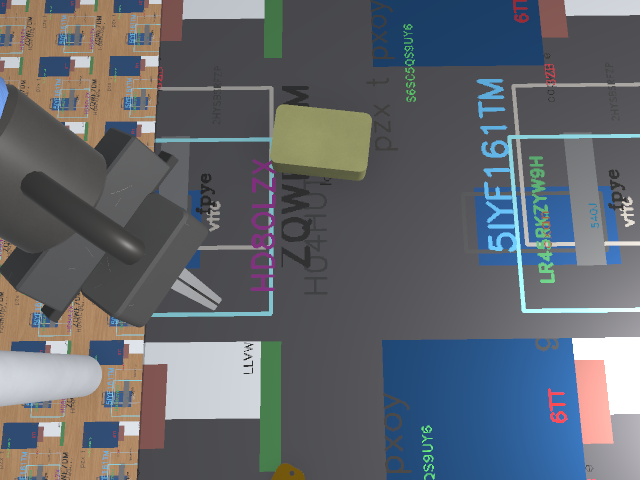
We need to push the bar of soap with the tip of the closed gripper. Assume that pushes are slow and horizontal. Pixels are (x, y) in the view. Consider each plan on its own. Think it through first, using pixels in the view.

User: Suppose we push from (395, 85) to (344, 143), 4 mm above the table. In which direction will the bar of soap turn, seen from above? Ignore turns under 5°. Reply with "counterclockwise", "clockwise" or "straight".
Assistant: Center of mass: (321, 142)
Looking along the push, its line passes 14 mm left of the center of mass.
Pushing on the left turns it clockwise.
Answer: clockwise

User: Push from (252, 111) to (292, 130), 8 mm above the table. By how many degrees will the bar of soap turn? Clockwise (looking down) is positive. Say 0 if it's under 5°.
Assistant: Center of mass: (321, 142)
The line of the push goes through the center of mass.
That leaves almost no lever to turn it.
Answer: 0

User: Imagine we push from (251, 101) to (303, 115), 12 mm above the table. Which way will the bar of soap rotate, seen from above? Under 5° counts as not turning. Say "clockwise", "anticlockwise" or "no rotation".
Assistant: Center of mass: (321, 142)
Looking along the push, its line passes 21 mm left of the center of mass.
Pushing on the left turns it clockwise.
Answer: clockwise

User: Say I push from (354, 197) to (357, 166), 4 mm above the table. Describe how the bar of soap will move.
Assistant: Center of mass: (321, 142)
Looking along the push, its line passes 34 mm right of the center of mass.
Pushing on the right turns it counterclockwise.
Answer: It slides, and turns counterclockwise by about 25° (seen from above).

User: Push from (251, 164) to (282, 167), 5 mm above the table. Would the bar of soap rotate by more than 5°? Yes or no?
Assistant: Center of mass: (321, 142)
Looking along the push, its line passes 24 mm right of the center of mass.
Pushing on the right turns it counterclockwise.
Answer: Yes

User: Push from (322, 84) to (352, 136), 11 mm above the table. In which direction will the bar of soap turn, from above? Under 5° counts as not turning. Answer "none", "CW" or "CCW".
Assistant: Center of mass: (321, 142)
Looking along the push, its line passes 27 mm left of the center of mass.
Pushing on the left turns it clockwise.
Answer: CW
